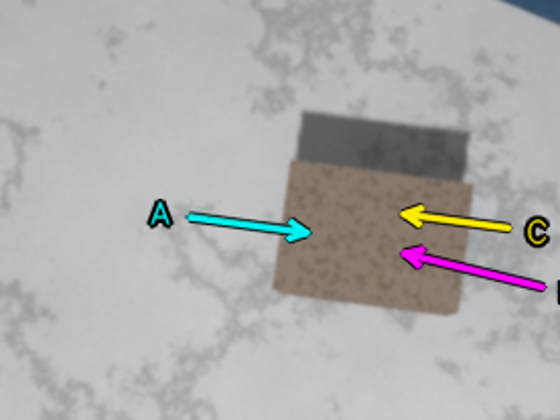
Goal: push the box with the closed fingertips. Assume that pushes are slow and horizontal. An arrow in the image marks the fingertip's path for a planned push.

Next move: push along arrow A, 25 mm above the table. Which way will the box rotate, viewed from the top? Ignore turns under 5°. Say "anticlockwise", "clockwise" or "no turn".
no turn
